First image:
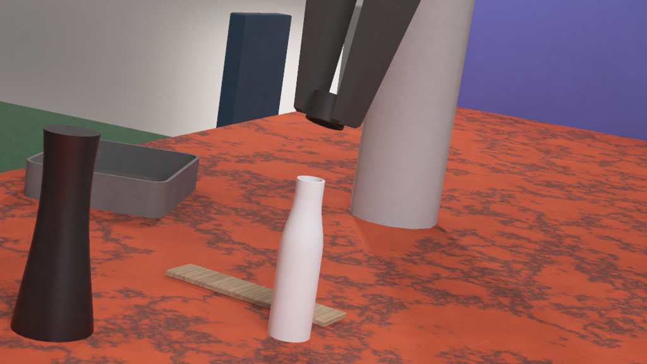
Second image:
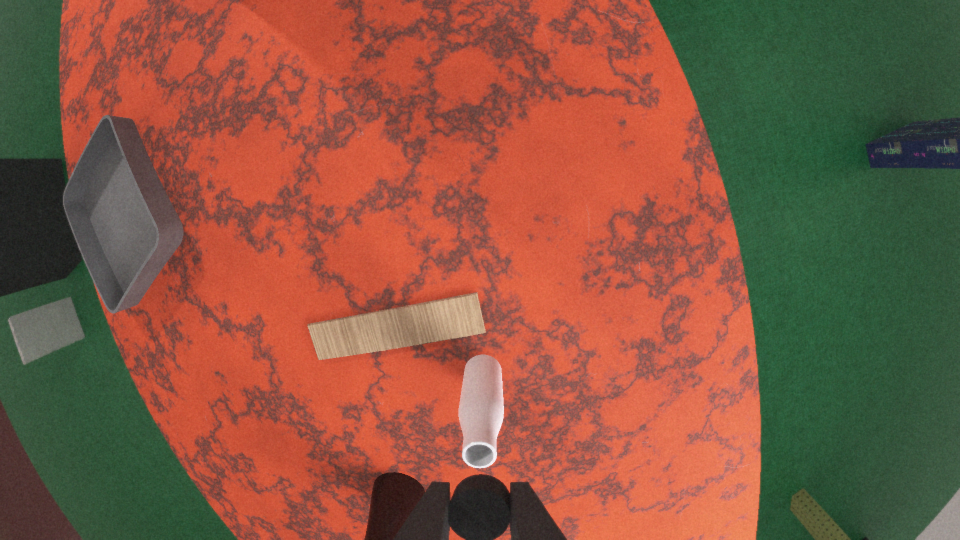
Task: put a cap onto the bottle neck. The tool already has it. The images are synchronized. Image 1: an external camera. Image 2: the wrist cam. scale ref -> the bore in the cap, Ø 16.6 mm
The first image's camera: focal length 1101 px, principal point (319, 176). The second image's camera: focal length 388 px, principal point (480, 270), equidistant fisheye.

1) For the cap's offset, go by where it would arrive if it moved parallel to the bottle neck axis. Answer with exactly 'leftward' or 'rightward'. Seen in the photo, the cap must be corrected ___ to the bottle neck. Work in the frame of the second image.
leftward
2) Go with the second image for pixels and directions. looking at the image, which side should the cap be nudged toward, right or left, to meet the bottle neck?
left
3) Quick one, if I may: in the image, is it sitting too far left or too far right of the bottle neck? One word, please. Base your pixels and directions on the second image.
right
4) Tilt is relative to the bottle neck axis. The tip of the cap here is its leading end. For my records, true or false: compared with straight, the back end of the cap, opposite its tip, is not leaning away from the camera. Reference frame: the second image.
True
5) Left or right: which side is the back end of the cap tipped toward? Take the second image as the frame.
Left
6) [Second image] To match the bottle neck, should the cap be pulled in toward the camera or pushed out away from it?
Pushed out
